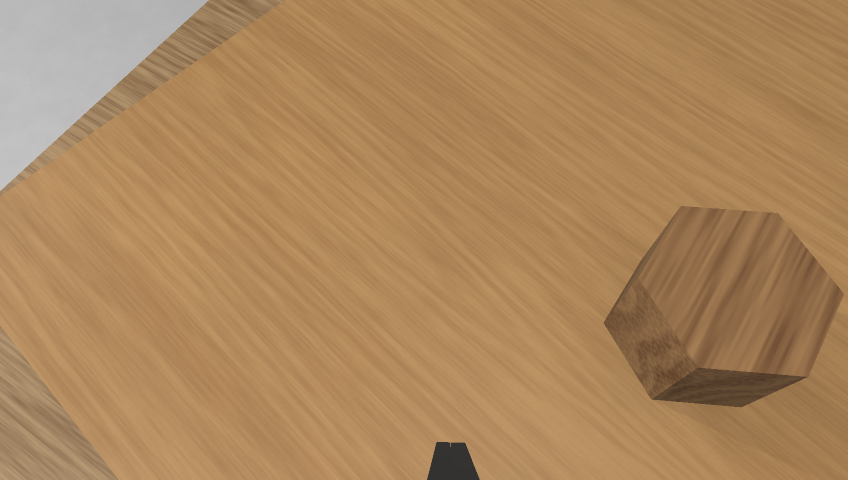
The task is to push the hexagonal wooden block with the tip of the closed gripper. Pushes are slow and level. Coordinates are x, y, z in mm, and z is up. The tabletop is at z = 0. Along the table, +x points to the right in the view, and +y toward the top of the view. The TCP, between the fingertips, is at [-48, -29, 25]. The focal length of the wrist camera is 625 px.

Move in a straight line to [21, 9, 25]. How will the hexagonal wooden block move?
It slides along with almost no turn.
